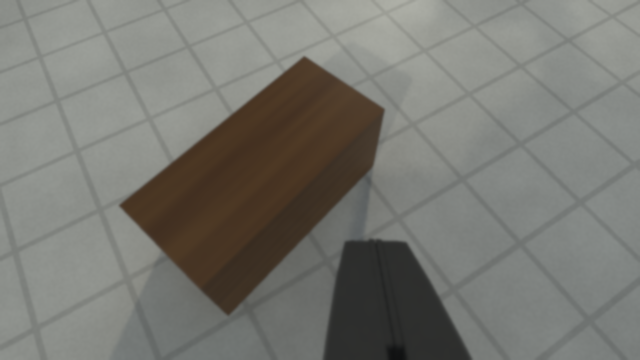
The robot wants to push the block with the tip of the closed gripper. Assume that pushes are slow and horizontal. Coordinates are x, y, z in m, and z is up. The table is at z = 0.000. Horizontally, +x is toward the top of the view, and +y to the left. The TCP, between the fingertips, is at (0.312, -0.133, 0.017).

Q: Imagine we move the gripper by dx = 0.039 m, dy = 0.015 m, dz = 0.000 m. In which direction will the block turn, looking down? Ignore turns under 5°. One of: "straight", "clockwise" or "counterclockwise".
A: counterclockwise

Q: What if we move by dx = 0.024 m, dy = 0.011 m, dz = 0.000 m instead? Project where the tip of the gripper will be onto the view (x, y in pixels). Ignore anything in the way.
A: (329, 166)

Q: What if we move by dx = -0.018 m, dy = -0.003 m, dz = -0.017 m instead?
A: (384, 338)
